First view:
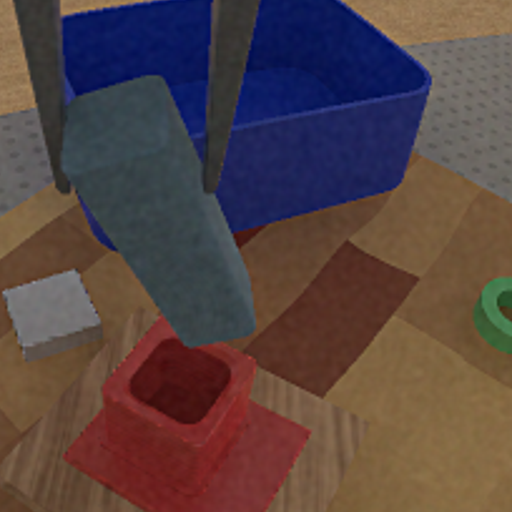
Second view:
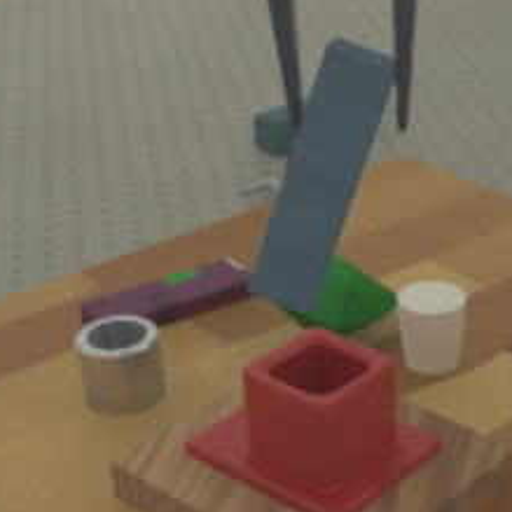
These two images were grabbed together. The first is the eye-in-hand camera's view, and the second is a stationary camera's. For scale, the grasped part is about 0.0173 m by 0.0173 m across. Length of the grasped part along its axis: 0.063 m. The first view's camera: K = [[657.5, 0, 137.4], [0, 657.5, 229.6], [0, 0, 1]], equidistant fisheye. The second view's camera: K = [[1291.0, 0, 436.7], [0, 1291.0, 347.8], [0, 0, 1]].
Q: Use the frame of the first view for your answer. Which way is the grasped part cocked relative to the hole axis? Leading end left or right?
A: right
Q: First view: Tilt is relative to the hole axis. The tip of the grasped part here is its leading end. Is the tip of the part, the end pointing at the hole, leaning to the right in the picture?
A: Yes
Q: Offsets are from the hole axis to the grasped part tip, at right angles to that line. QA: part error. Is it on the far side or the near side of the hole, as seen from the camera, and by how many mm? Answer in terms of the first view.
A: Far side, 4.2 mm
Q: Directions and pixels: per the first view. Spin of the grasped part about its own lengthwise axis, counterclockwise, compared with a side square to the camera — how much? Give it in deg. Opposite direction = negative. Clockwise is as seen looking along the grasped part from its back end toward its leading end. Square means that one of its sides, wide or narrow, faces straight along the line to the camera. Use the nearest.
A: -19.4
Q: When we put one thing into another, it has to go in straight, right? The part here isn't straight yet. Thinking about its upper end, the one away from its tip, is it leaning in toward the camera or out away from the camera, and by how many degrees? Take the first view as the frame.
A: In toward the camera, 12.0 degrees.
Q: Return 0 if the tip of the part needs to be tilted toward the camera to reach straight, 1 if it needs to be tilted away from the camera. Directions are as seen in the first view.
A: 0
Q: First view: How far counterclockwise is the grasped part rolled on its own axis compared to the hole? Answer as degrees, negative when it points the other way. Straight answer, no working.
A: 34.2
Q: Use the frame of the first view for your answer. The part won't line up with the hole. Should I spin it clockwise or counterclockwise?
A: Spin it 34.2° clockwise.
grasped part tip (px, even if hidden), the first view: x=216, y=309
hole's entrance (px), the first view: x=180, y=375
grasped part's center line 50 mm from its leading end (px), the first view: x=142, y=173
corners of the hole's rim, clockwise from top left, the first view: x=167, y=328, x=239, y=365, x=195, y=428, x=120, y=386
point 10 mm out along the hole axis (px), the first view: x=182, y=353
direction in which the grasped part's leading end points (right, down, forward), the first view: [0.34, 0.55, 0.76]
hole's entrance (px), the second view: x=319, y=364
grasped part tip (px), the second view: x=283, y=293
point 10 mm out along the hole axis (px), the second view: x=317, y=331
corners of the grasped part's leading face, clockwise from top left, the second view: x=258, y=272, x=317, y=293, x=309, y=314, x=248, y=293
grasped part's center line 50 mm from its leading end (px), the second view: x=346, y=107
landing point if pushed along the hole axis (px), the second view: x=289, y=369
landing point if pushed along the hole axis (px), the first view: x=209, y=364
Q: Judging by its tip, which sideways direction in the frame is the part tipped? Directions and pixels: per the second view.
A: Left
